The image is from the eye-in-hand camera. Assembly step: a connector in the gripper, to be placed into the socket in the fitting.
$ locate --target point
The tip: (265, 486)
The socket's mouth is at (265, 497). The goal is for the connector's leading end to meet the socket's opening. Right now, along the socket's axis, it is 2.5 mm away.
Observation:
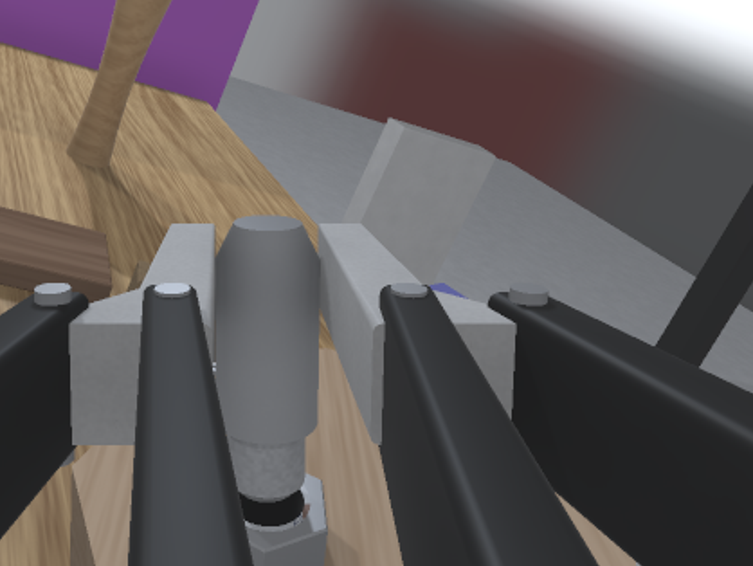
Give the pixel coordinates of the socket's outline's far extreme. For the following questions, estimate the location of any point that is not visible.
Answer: (267, 471)

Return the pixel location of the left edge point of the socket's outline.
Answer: (226, 491)

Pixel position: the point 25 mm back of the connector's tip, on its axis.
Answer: (266, 363)

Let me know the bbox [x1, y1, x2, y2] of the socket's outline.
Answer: [225, 470, 304, 526]

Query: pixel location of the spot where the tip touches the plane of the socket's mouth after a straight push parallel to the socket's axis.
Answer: (264, 496)

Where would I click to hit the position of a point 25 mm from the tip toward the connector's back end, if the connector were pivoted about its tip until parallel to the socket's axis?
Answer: (276, 372)

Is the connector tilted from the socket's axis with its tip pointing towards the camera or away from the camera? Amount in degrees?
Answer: 7° towards

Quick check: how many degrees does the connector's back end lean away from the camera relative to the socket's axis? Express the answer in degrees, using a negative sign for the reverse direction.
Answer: 7

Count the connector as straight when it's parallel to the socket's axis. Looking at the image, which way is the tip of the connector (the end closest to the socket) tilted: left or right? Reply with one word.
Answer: right

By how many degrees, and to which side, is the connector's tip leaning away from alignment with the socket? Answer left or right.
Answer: 5 degrees, right

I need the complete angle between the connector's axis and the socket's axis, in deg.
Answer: 9
